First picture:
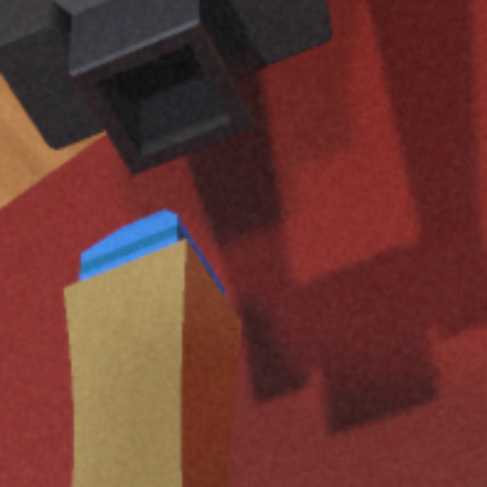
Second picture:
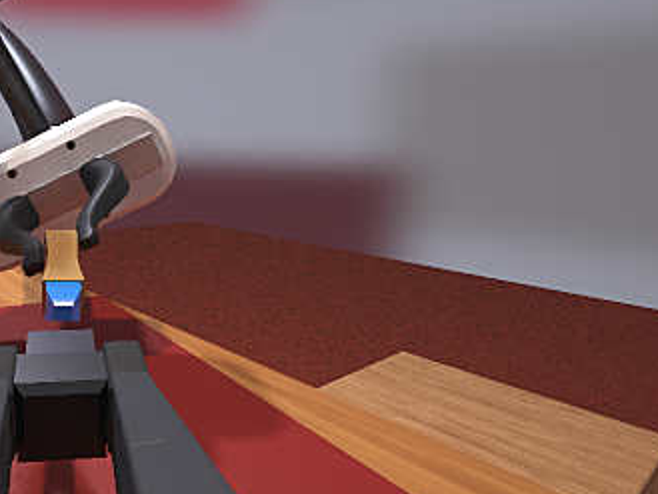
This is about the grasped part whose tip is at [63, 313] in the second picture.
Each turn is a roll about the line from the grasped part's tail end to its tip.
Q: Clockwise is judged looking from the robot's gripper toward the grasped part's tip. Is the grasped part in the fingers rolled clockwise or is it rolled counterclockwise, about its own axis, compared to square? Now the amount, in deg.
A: 28° counterclockwise
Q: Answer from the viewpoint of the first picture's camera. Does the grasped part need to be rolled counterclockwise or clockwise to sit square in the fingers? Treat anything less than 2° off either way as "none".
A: Clockwise
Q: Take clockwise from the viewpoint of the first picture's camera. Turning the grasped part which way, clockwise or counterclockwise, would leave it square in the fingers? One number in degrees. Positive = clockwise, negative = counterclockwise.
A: 28
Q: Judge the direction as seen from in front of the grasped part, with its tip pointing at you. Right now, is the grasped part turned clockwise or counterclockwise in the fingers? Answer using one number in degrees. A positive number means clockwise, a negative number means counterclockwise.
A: 28
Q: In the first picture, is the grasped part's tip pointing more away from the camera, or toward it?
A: Away
